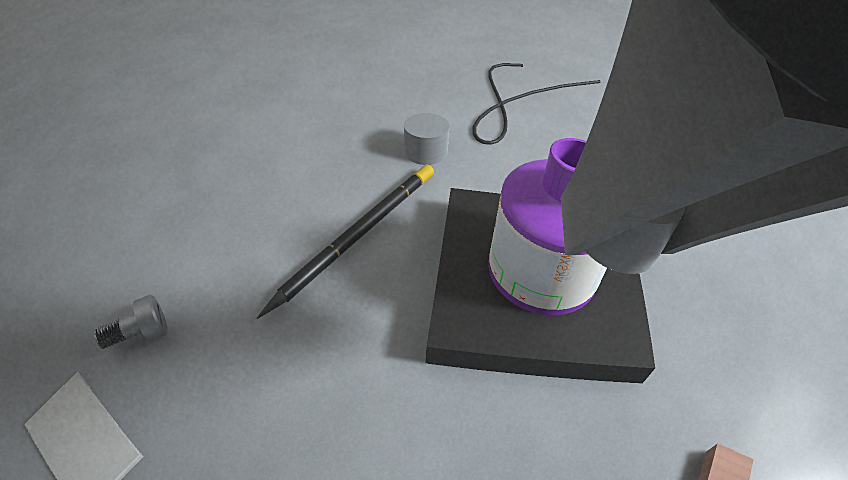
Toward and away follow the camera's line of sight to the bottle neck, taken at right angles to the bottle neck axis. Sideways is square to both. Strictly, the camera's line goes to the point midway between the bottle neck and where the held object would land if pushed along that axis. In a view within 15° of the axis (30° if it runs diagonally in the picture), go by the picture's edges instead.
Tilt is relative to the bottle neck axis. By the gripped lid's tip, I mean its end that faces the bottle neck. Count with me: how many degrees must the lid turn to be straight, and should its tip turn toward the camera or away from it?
3 degrees, away from the camera.

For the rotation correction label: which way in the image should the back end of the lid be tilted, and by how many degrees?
Left, 2°

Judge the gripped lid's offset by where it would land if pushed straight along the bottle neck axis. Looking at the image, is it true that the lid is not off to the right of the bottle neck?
No

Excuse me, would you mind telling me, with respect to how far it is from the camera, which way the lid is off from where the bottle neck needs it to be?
Too near the camera
